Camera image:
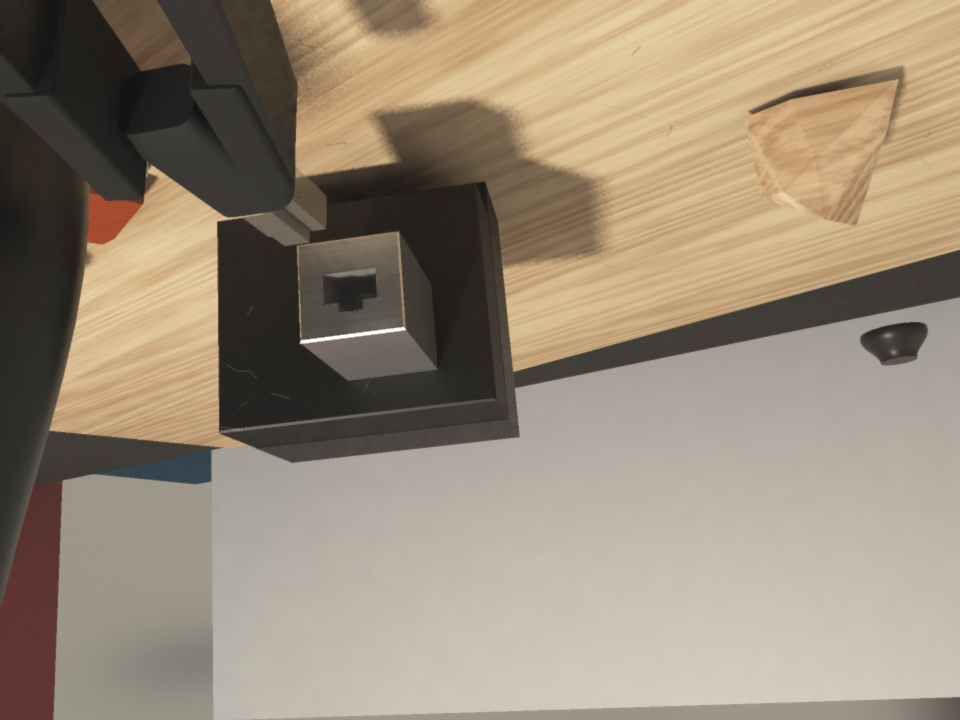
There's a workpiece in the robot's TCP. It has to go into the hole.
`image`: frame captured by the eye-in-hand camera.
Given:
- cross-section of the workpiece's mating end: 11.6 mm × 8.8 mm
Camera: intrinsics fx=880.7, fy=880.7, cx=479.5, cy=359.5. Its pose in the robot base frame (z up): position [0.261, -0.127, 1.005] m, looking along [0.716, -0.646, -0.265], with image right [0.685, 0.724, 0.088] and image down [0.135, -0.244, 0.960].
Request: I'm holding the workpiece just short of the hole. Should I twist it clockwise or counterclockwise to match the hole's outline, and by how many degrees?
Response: Counterclockwise, 4 degrees.
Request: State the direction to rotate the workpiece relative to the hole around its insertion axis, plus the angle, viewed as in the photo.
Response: counterclockwise, 4°
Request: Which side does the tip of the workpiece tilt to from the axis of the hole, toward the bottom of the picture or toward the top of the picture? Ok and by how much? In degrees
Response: 1° up
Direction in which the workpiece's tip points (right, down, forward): [0.27, 0.23, 0.94]
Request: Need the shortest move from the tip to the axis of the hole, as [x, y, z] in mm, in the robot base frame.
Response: [0.4, 0.5, 3.0]
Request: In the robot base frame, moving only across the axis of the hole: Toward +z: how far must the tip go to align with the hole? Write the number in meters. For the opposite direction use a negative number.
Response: 0.003
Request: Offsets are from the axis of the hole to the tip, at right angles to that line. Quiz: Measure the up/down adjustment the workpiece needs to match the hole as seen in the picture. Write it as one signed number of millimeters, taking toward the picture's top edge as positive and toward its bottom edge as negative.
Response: -3 mm
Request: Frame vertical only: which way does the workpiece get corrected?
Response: Toward the bottom
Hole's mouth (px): [349, 286]
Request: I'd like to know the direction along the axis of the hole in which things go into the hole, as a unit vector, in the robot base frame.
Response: [0.82, -0.57, 0.00]
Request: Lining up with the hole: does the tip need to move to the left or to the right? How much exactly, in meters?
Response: 0.001 m right
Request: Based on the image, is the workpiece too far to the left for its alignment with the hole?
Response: Yes
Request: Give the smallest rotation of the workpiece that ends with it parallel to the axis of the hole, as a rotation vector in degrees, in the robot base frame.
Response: [0, 0, -7]
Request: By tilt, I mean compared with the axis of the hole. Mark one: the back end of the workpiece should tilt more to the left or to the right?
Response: right
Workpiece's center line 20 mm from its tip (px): [242, 170]
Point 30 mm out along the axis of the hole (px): [302, 232]
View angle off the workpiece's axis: 35°
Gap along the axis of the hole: 0.030 m
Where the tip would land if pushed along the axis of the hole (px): [346, 273]
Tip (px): [298, 217]
